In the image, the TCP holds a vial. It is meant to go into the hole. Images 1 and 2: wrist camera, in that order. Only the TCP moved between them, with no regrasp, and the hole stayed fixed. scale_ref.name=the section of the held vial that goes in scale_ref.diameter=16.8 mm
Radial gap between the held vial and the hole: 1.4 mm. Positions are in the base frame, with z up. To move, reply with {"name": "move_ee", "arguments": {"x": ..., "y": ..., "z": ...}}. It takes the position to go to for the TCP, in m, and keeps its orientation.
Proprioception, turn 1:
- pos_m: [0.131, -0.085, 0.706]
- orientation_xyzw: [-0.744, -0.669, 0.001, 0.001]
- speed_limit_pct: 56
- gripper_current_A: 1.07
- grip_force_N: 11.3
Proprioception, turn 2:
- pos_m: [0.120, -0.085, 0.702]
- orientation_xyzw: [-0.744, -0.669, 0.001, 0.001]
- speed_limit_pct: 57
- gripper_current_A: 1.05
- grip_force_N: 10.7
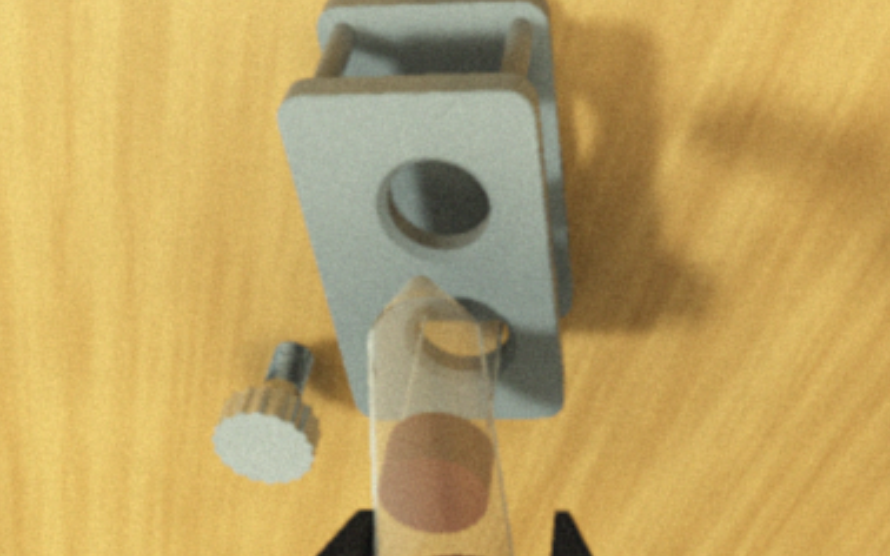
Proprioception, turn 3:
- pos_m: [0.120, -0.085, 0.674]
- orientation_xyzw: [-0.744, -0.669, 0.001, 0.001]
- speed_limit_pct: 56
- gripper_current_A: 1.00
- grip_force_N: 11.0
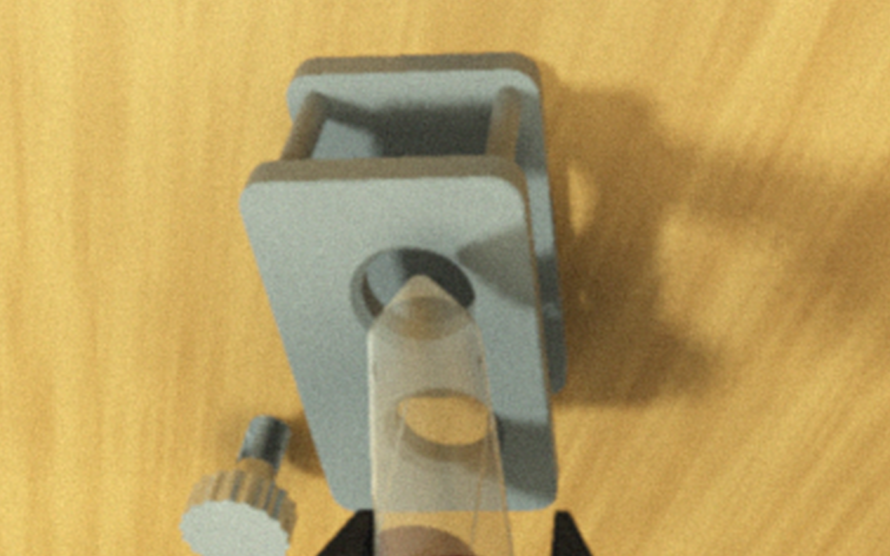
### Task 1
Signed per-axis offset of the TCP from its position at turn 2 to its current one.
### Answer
[0.000, 0.000, -0.028]

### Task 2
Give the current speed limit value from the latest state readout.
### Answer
56%
